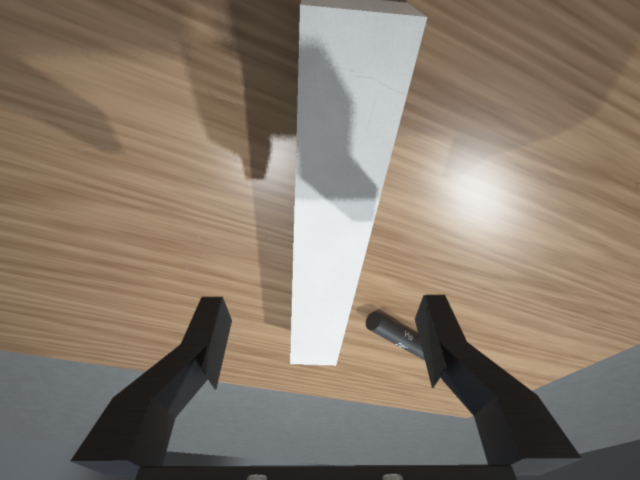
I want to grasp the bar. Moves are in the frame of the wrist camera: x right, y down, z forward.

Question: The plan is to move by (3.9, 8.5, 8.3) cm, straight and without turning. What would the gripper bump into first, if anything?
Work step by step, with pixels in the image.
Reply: Path of the gripper's tip: (323, 308) to (377, 403)
Height above the table: 6.6 cm to 6.6 cm
Nothing is in the way.
Answer: Nothing

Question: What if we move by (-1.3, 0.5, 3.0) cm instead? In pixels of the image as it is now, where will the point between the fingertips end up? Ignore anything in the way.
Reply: (298, 305)
